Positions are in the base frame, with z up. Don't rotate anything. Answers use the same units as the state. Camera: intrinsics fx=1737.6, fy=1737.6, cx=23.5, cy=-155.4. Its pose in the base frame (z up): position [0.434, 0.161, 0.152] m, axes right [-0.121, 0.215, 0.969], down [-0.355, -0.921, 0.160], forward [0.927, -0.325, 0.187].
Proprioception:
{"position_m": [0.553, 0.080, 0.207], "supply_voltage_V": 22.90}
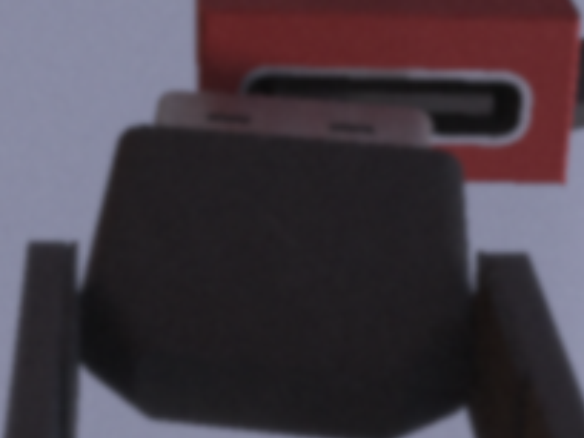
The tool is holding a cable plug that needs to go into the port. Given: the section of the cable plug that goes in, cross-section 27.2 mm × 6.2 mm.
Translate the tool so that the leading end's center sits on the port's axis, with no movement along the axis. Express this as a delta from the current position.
[-0.002, 0.003, 0.008]

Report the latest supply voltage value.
22.90 V
